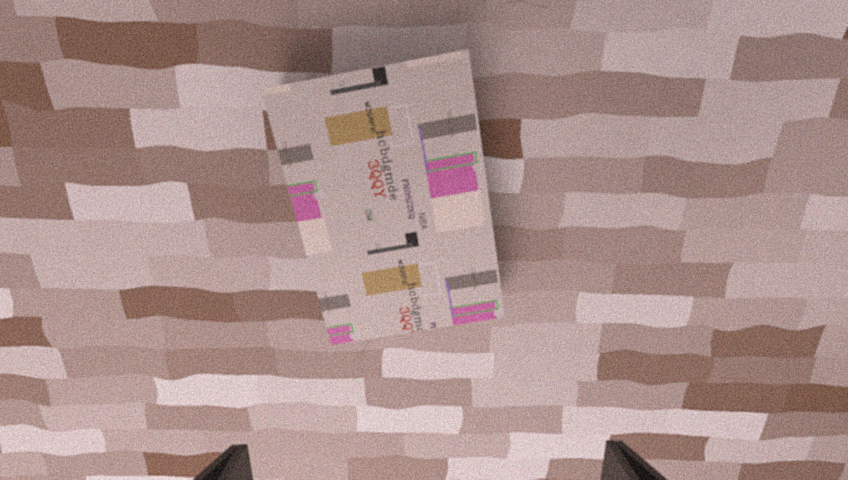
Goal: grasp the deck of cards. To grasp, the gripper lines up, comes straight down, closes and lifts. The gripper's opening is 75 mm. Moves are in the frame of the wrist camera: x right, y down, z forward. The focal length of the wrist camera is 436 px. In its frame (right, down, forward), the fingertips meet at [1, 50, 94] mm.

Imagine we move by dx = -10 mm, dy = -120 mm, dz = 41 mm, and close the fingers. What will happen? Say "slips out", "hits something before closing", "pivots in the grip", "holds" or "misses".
misses

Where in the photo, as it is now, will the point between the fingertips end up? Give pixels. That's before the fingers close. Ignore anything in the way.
[392, 12]

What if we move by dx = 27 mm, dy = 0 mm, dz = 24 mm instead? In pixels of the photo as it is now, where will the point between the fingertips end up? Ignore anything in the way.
[527, 425]

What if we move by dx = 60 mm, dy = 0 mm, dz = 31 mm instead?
[637, 415]
